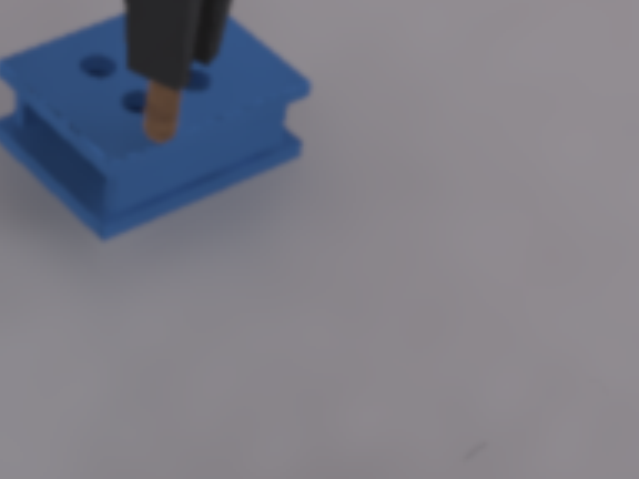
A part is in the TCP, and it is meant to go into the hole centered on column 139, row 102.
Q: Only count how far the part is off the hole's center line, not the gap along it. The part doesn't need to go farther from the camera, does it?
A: Yes, it does.
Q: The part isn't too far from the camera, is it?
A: No, it isn't.
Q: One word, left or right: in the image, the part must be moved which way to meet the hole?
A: left
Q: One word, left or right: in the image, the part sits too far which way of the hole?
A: right
